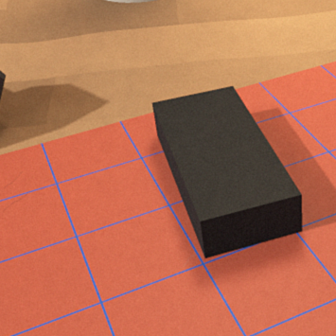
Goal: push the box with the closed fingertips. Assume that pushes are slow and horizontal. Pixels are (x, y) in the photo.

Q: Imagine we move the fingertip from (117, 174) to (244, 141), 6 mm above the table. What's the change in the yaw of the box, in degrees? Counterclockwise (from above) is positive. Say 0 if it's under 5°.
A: -48
